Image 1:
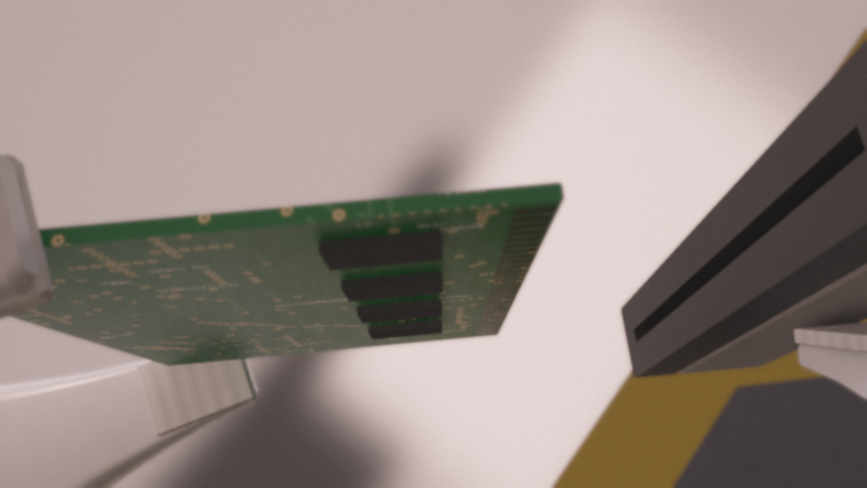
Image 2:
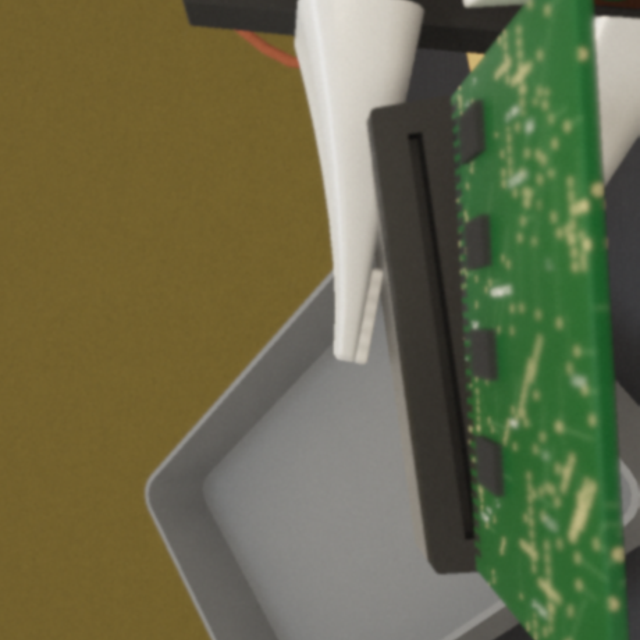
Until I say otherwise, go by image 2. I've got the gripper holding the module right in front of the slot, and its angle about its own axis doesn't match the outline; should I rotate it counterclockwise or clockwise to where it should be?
Rotate it 5° counterclockwise.
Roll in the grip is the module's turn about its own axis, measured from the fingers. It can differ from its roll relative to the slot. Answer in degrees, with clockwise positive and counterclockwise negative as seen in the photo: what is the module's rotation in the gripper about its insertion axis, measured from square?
+2°
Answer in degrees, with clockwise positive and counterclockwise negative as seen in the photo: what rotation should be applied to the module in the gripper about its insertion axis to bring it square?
-2°
